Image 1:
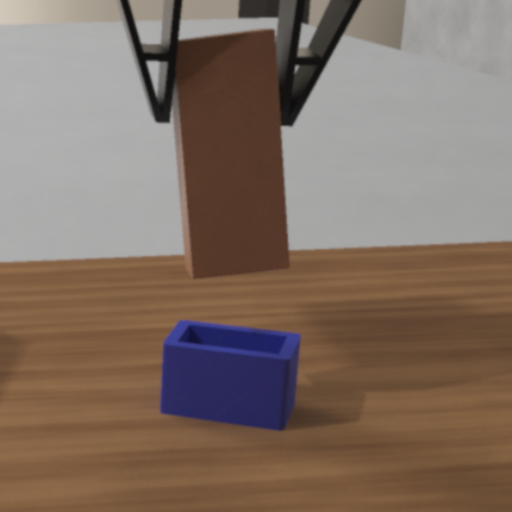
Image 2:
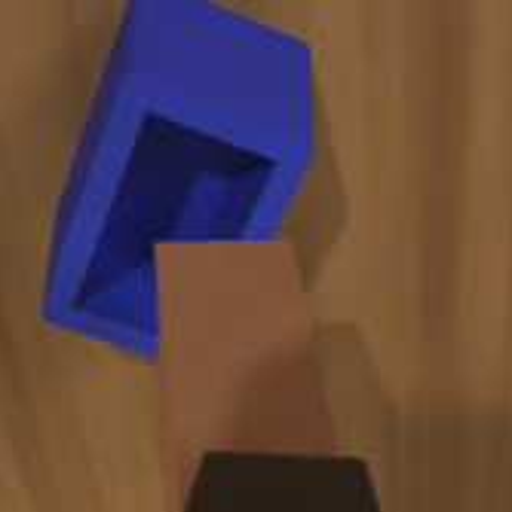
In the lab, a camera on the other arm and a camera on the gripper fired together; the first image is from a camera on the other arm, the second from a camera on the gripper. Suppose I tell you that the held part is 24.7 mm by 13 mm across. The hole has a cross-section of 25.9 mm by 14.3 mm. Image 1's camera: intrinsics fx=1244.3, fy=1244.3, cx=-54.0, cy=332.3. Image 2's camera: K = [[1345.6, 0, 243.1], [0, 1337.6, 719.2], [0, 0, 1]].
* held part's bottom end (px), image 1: (236, 269)
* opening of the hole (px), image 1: (232, 338)
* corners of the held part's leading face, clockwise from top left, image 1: (185, 269), (278, 258), (290, 268), (193, 279)
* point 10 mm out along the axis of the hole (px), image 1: (234, 302)
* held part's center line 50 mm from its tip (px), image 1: (222, 75)
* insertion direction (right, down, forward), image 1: [0.01, 0.94, 0.34]
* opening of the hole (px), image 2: (169, 238)
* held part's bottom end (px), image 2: (221, 351)
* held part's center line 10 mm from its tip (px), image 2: (229, 408)
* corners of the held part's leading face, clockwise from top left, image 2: (154, 241), (290, 237), (279, 447), (160, 451)
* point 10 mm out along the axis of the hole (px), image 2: (165, 296)
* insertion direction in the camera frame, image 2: [0.01, -0.82, 0.58]
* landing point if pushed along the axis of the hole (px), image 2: (224, 248)
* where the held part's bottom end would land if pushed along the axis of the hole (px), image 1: (232, 331)
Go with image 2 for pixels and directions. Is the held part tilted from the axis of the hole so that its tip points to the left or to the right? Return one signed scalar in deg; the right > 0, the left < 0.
-5
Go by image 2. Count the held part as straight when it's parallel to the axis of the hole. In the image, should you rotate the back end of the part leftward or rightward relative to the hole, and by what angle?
Leftward, 5°
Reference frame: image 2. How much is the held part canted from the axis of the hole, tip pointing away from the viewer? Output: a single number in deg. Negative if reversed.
7
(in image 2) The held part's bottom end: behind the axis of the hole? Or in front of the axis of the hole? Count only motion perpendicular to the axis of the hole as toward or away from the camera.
behind
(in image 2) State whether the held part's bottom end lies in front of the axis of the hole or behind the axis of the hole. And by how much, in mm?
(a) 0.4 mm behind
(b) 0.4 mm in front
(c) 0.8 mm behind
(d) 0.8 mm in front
c
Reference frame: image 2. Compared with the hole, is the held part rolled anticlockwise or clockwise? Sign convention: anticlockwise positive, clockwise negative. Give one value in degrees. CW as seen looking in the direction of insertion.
21
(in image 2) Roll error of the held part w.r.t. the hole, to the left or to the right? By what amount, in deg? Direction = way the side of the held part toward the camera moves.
left, 21°
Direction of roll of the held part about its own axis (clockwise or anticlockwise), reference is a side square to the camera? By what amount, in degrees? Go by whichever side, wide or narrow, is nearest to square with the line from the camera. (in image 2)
clockwise, 8°
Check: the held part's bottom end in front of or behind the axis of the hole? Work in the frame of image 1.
behind
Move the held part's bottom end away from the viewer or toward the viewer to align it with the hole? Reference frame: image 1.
toward
